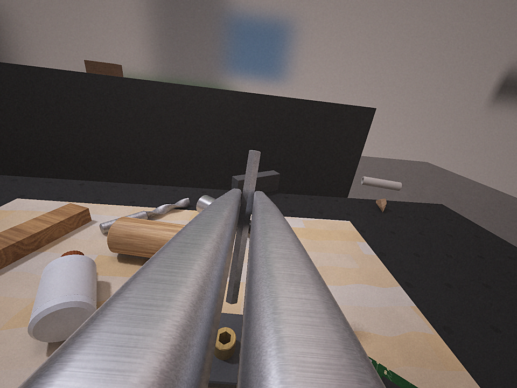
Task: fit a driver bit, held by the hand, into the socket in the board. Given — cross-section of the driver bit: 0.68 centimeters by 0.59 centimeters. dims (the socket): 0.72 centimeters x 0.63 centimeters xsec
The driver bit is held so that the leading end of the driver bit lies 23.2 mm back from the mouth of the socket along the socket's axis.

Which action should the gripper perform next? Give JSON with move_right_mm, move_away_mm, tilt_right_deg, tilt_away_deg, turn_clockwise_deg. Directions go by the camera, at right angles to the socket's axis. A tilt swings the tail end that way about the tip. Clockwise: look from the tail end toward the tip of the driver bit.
{"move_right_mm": -2.0, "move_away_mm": -4.6, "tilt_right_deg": -4, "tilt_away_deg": -23, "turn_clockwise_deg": 0}

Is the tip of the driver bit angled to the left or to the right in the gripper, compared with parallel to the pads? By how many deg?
left, 3°
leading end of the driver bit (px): (231, 301)
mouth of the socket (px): (224, 337)
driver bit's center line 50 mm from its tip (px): (246, 205)
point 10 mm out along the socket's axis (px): (225, 326)
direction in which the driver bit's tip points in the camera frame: [-0.16, 0.99, 0.03]
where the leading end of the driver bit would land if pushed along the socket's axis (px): (229, 329)
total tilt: 24°
